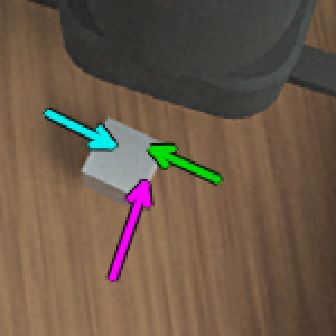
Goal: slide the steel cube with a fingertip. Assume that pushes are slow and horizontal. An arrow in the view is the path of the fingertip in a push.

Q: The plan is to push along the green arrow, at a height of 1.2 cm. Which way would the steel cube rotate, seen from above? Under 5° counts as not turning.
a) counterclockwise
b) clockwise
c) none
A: a

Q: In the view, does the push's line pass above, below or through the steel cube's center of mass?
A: Above it

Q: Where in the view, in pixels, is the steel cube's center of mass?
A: (122, 165)

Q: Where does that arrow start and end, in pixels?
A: From (217, 179) to (153, 149)
